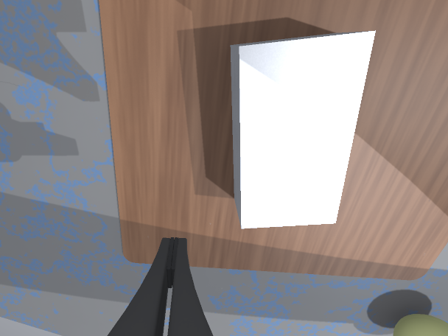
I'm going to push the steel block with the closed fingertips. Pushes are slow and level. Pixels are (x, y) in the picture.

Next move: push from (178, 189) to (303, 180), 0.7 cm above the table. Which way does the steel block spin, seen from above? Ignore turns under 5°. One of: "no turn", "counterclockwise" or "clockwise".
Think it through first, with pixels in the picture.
In the picture, it goes mostly right.
The center of mass is at (285, 138). Projected to the push's height, it's at (279, 132).
The push's line passes below the center of mass.
Pushing right, below the center of mass, turns it counterclockwise.
Answer: counterclockwise
